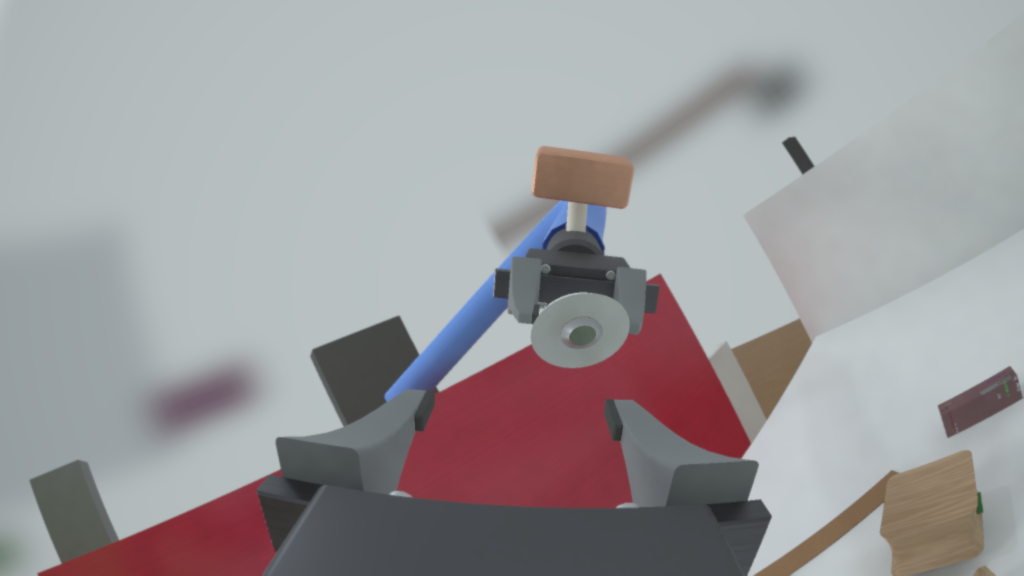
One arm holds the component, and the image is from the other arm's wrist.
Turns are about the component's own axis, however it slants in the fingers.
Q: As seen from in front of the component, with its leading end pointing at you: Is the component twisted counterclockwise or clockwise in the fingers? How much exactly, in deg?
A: Counterclockwise, 20°
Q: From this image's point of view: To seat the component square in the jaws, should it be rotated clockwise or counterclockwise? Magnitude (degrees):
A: Clockwise, 20°
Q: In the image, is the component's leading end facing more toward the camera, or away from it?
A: Toward
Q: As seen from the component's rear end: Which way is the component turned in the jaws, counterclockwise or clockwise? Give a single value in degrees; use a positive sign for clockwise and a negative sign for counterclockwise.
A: 20
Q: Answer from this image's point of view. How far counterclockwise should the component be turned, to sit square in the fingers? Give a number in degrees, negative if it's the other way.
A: -20
